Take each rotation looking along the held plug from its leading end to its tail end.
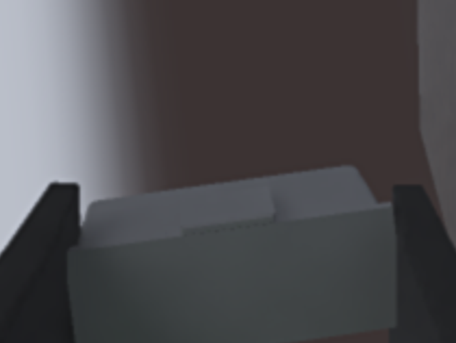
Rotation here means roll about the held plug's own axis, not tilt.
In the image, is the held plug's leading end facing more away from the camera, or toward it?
Away
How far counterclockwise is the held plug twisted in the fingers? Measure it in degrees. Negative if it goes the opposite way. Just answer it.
-7
